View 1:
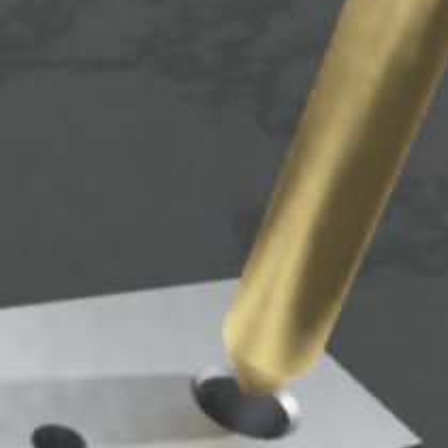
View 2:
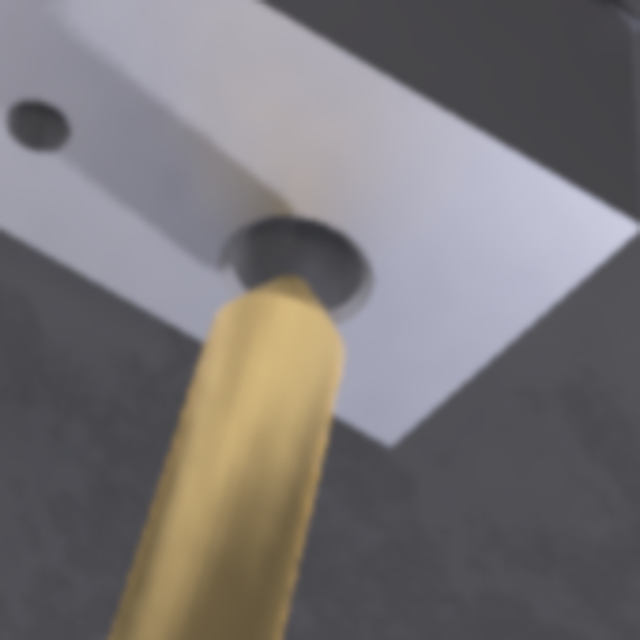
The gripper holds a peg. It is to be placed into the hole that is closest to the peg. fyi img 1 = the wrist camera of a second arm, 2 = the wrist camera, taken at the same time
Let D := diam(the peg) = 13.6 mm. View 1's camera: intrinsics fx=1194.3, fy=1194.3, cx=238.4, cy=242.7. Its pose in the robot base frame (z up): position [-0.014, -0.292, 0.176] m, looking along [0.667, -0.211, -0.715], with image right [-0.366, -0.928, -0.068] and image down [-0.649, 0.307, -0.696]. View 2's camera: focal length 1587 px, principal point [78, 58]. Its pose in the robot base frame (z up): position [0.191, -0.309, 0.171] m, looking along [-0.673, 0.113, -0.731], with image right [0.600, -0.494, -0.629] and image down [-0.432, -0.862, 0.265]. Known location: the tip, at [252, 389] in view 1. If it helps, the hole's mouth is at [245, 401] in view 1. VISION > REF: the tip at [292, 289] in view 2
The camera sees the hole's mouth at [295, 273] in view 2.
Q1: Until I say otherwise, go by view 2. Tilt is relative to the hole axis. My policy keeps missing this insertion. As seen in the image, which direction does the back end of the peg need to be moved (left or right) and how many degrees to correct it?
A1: Right, 3 degrees
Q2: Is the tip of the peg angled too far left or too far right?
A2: Too far right
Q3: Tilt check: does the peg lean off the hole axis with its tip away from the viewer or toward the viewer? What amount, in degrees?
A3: 0°
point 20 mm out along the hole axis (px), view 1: [295, 283]
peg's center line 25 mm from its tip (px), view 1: [312, 240]
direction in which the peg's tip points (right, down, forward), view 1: [-0.30, 0.82, 0.48]
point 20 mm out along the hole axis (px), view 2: [267, 417]
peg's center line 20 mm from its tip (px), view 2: [252, 433]
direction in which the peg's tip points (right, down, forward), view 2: [0.29, -0.57, 0.77]
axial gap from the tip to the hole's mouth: 2.3 mm
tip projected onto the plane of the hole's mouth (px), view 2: [295, 274]
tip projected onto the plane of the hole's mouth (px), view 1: [246, 401]
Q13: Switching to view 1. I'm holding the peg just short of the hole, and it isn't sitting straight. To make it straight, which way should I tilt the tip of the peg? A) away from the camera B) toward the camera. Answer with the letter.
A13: B
